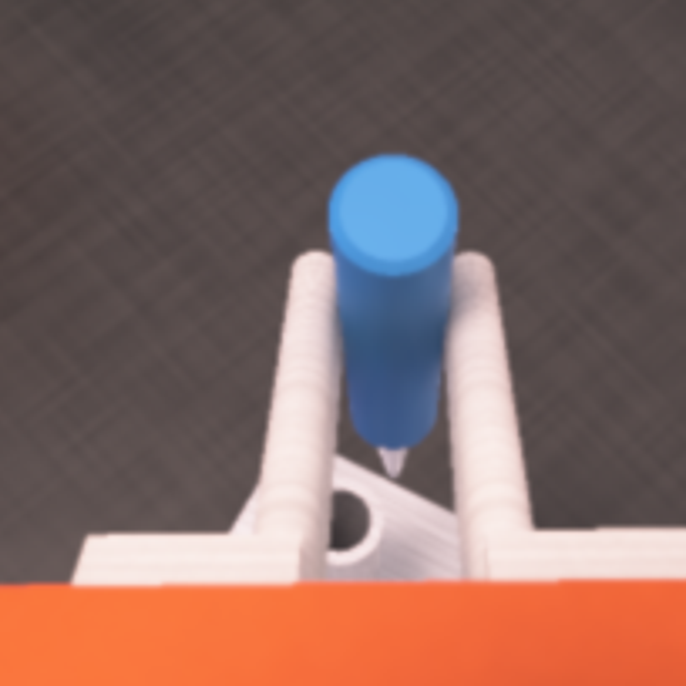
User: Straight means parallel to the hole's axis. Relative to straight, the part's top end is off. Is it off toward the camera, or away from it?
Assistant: toward
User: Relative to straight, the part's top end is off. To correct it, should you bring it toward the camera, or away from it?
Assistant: away
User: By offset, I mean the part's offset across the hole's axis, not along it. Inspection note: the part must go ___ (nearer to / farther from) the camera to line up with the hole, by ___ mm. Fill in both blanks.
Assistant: Nearer to, 4.9 mm
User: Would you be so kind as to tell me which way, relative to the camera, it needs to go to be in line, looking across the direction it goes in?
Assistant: Toward the camera
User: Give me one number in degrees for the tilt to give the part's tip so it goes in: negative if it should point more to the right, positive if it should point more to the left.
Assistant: +2°
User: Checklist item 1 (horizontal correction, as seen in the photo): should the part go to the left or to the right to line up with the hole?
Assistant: Left
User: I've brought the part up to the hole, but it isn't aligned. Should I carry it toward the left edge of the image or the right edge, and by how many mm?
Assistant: The left edge, 8.3 mm
